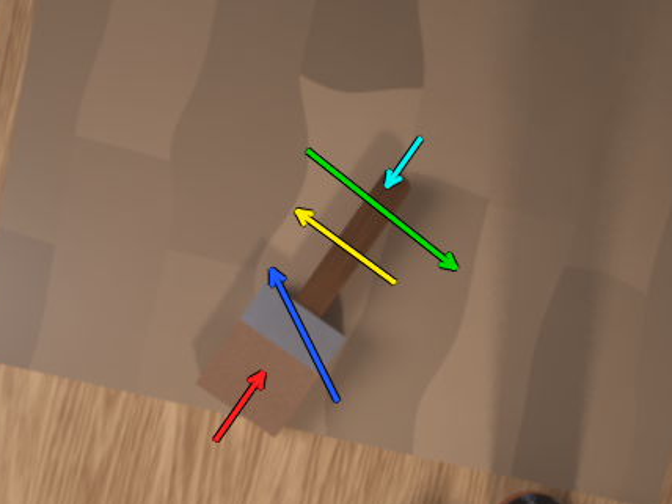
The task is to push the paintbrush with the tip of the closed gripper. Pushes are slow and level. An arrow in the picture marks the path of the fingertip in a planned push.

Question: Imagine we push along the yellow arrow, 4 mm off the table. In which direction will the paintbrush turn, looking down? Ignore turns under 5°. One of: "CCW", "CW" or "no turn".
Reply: CCW
